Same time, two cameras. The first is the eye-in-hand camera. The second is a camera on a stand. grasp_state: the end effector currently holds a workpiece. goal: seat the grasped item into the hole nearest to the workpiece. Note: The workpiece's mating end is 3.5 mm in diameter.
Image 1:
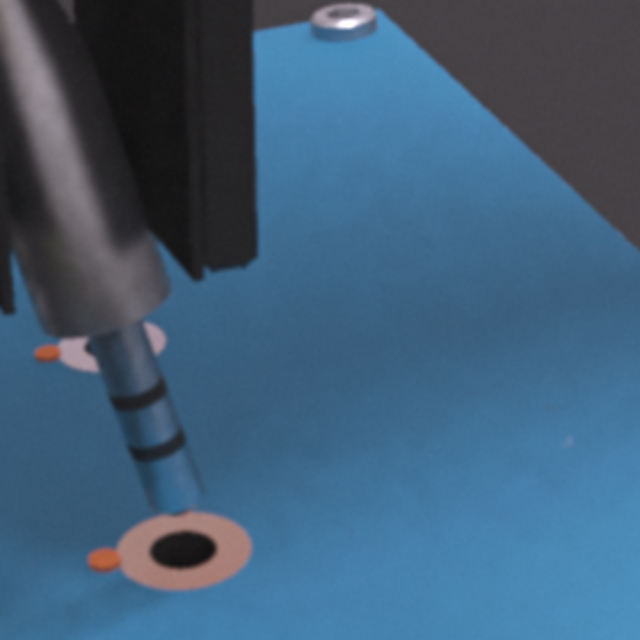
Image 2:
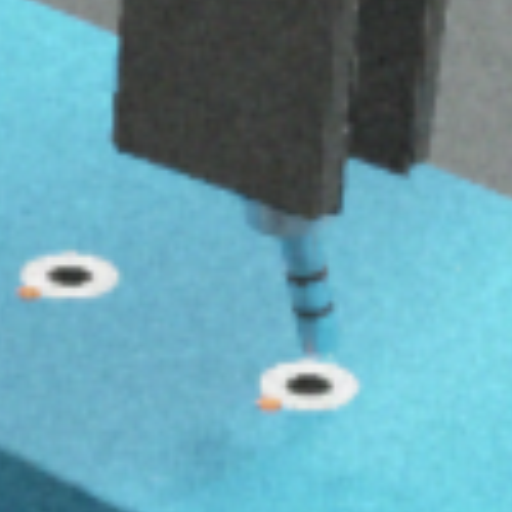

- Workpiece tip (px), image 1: [179, 505]
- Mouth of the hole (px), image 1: [183, 550]
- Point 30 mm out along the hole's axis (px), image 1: [117, 105]
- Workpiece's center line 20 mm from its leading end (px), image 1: [72, 214]
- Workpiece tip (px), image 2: [321, 349]
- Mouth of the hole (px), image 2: [309, 385]
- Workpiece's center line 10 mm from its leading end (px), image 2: [302, 251]
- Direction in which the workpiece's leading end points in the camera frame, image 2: [0.06, 0.76, 0.64]
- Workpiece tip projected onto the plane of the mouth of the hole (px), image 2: [321, 391]
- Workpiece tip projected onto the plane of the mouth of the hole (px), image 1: [188, 562]
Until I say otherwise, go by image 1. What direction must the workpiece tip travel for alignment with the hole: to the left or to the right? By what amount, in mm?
0.2 mm left
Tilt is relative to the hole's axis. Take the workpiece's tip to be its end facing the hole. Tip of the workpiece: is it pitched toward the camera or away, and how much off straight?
Toward, 3°
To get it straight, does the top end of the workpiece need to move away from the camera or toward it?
Toward
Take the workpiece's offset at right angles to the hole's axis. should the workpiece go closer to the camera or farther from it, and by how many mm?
farther from the camera, 1.4 mm
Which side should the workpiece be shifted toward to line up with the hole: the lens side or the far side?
the far side
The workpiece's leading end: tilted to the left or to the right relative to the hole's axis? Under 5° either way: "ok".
Right
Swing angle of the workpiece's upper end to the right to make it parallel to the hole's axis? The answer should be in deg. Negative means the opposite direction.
11
